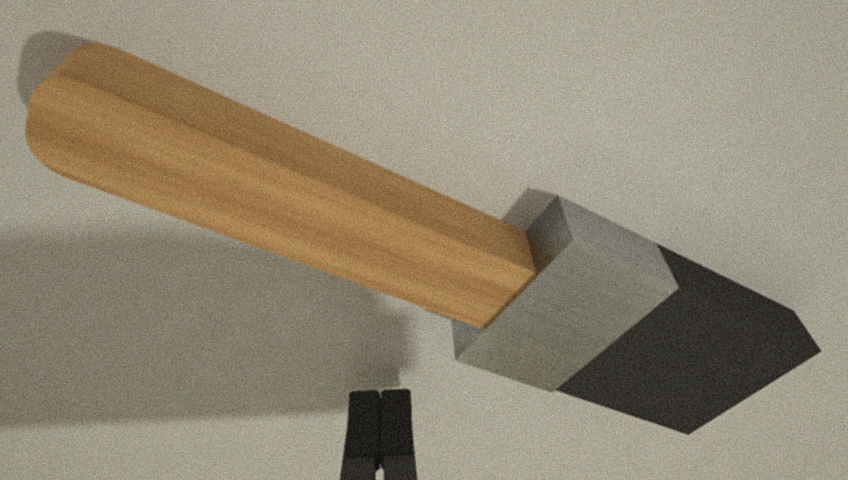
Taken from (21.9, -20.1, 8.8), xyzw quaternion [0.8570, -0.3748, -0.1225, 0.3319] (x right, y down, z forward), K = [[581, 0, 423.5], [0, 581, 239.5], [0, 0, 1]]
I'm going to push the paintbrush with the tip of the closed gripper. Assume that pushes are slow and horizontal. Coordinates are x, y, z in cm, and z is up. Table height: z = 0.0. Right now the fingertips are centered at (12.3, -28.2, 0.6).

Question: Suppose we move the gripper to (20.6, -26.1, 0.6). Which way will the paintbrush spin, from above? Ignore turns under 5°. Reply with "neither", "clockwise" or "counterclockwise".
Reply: clockwise
